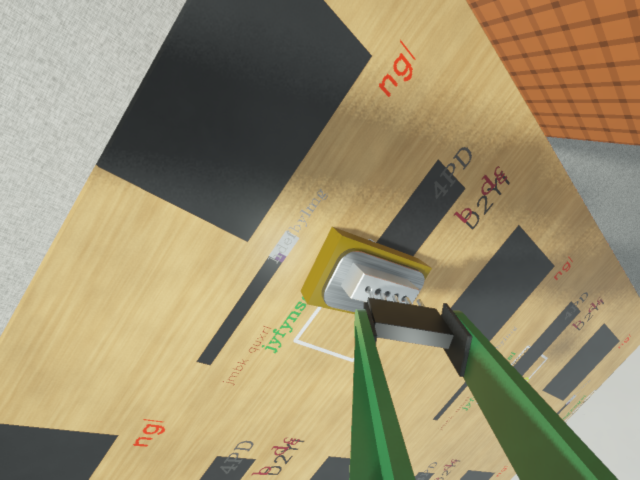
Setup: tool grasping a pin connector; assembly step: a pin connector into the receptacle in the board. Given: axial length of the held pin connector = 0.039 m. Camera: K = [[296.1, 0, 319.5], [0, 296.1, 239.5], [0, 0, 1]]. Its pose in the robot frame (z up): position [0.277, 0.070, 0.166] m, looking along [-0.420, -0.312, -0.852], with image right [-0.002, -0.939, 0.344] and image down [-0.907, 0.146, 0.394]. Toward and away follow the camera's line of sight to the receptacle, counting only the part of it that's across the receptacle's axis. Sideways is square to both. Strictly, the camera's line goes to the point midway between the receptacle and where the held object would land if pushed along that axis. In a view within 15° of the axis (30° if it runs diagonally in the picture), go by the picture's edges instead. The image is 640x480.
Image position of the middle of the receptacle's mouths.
(387, 294)

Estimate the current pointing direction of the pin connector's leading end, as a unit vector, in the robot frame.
[-0.11, -0.34, -0.93]

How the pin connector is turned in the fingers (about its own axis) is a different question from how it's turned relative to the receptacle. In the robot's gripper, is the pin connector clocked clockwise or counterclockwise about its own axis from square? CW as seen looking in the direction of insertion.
Clockwise

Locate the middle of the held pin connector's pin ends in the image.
(394, 297)

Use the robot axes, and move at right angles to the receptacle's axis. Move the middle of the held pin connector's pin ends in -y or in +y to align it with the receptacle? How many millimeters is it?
+y, 1.0 mm

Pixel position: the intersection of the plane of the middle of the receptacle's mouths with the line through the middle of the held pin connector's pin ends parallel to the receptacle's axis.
(388, 291)

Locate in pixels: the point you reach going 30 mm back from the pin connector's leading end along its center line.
(407, 325)

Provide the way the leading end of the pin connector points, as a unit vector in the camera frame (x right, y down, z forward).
[0.00, -0.32, 0.95]

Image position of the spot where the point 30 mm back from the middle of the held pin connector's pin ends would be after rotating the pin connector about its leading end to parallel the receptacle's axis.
(425, 327)

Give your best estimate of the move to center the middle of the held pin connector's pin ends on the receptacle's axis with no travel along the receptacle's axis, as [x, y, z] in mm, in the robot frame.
[-1.9, 1.0, 0.0]

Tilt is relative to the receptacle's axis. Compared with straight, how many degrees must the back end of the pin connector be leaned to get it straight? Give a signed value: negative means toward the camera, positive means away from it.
+18°

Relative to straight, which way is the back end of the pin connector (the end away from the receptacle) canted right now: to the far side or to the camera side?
Camera side

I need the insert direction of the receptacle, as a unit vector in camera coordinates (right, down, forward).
[-0.34, -0.39, 0.85]

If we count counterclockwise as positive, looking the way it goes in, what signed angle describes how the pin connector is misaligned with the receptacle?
15°

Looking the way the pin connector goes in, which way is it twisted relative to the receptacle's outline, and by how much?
Counterclockwise, 15°

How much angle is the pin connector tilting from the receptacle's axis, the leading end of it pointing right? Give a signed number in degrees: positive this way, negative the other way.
11
